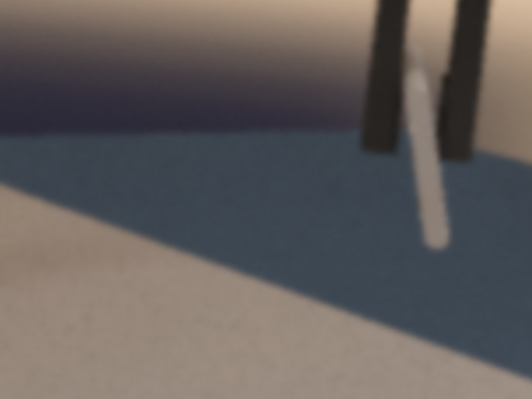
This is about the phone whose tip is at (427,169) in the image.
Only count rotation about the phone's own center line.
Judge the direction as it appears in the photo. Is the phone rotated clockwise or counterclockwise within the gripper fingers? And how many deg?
Counterclockwise, 15°

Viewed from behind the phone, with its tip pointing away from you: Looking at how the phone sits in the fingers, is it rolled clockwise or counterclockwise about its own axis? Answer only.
Clockwise

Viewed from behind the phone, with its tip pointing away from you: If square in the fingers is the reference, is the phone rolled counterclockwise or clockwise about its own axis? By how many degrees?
Clockwise, 15°
